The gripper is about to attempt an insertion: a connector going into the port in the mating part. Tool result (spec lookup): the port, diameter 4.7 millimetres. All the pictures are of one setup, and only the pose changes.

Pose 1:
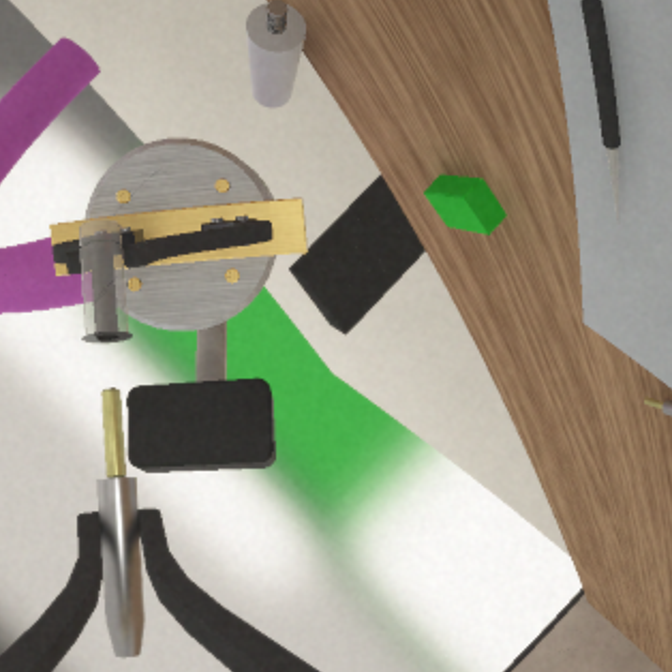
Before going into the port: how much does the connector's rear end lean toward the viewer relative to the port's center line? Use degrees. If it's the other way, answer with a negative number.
0.0

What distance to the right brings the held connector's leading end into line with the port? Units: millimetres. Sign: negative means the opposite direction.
0.0

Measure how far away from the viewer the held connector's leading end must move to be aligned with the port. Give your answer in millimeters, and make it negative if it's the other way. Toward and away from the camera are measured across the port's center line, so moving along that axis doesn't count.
0.0
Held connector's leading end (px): (110, 388)

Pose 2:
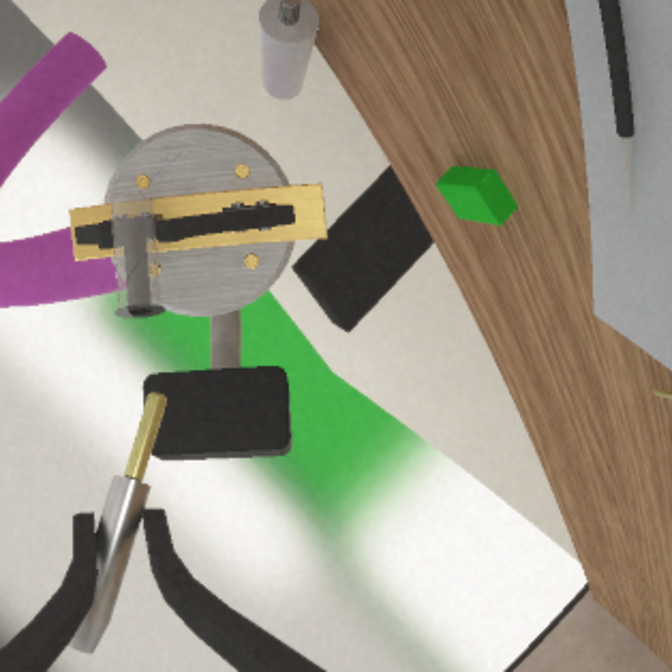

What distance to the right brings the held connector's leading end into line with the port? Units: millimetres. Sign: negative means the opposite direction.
-2.4

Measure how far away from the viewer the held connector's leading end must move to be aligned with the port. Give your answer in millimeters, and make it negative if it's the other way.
-1.8
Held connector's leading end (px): (158, 394)
